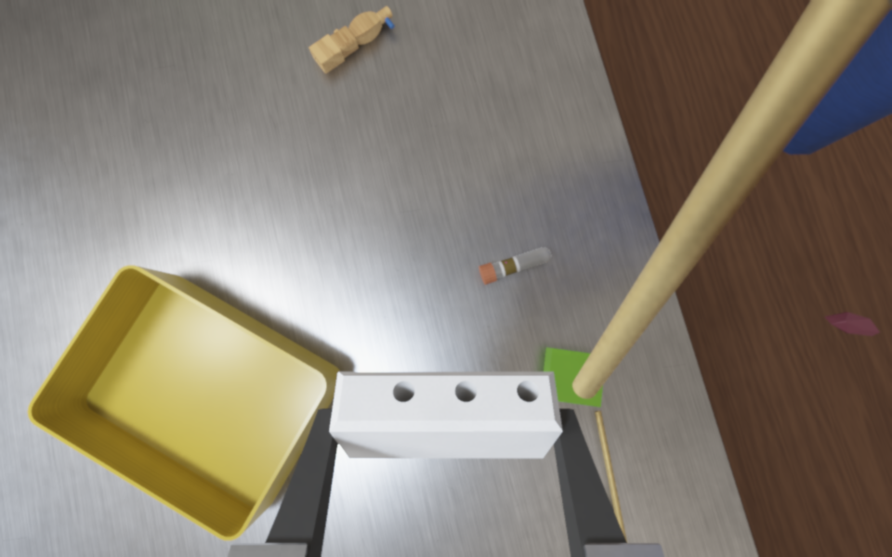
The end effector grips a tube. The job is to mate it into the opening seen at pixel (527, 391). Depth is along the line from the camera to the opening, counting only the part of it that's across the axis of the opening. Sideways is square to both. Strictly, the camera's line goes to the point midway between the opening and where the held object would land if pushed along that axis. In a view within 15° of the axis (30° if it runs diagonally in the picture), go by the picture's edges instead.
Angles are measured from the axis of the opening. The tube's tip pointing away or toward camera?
toward
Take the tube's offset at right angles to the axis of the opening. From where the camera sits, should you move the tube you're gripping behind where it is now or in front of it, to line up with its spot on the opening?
Behind
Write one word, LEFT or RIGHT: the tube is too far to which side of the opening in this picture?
RIGHT
